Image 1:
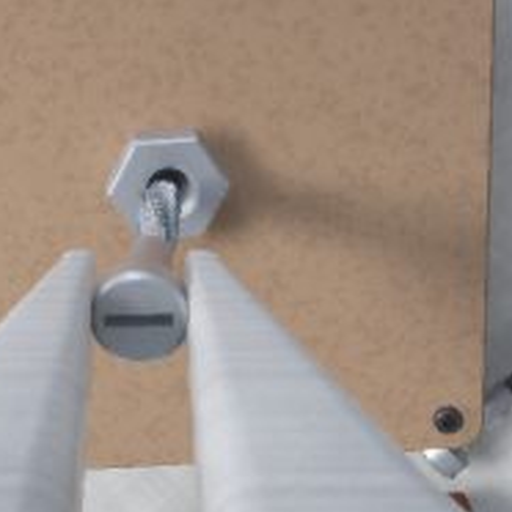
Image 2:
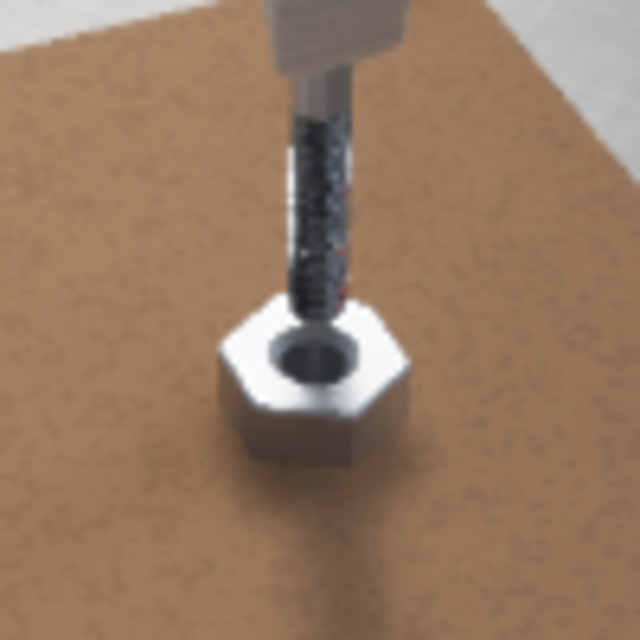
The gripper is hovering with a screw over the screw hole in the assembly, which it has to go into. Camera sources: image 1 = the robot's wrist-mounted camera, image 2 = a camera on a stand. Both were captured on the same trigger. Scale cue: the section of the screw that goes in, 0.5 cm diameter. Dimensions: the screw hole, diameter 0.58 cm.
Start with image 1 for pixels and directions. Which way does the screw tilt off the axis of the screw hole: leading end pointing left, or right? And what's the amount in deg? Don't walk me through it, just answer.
Right, 5°
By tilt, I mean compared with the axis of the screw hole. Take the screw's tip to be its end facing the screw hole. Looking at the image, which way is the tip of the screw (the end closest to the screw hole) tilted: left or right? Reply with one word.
right
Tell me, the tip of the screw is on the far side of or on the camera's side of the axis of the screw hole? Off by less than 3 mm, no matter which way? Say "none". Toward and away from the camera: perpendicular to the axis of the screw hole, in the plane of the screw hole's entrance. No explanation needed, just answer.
none
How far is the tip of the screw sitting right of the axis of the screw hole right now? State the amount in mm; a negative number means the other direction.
-1
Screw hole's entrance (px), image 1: (168, 191)
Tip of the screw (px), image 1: (163, 199)
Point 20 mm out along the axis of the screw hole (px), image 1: (173, 248)
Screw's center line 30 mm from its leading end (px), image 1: (144, 291)
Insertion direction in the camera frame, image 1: [0.00, -0.30, 0.96]
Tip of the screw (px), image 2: (316, 308)
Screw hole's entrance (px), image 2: (314, 354)
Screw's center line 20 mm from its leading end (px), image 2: (321, 100)
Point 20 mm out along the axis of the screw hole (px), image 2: (321, 161)
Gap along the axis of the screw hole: 4 mm
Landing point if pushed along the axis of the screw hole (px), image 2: (315, 346)
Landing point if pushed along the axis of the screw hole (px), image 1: (162, 188)
